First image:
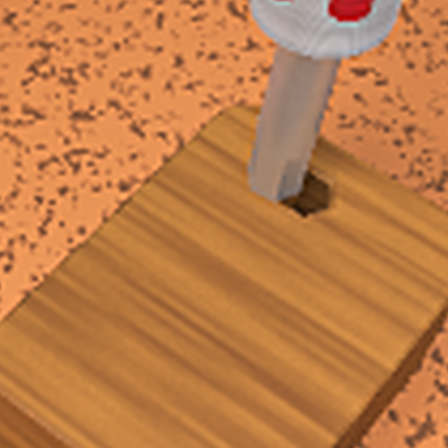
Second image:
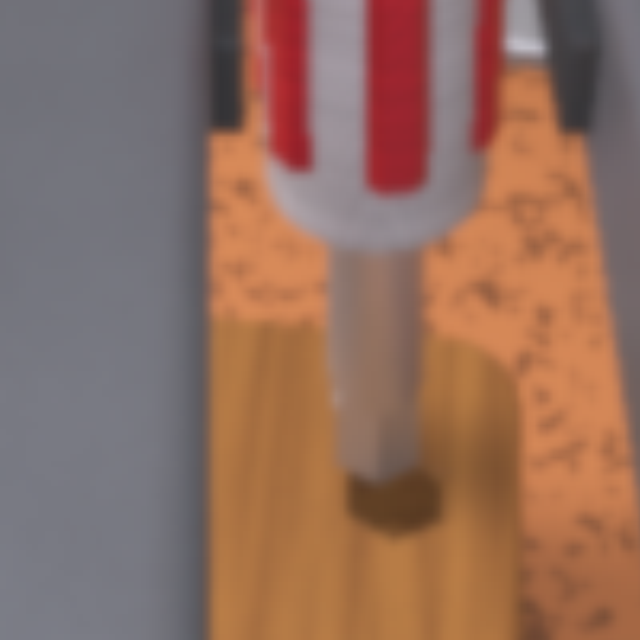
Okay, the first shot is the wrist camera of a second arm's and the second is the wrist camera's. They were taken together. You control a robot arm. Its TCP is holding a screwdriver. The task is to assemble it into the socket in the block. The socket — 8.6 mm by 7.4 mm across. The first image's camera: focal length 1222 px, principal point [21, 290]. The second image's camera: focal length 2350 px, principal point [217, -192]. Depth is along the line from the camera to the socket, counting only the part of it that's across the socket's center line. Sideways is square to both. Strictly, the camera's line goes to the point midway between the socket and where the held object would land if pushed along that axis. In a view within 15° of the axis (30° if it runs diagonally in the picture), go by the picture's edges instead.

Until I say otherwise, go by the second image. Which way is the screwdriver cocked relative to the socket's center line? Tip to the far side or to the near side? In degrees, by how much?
far side, 0.3°
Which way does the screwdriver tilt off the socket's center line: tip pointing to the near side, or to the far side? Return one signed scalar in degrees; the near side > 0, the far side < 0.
-0.3
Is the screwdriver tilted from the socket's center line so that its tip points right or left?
right
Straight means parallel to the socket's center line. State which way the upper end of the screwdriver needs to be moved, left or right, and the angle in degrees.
Right, 2.3 degrees
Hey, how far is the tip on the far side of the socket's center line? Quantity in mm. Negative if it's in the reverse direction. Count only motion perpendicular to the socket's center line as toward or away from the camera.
4
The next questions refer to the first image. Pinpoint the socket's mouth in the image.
[305, 189]
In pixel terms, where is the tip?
[273, 181]
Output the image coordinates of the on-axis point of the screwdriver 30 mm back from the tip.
[314, 33]
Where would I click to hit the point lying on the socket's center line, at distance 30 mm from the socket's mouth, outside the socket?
[355, 36]
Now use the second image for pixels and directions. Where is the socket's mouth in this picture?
[398, 492]
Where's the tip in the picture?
[376, 448]
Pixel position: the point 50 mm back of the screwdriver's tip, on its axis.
[376, 28]
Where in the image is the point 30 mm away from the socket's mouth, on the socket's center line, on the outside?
[415, 255]
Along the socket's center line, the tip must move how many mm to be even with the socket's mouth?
0 mm
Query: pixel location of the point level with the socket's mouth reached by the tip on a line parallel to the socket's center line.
[376, 450]
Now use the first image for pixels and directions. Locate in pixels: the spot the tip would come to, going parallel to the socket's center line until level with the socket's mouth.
[272, 182]
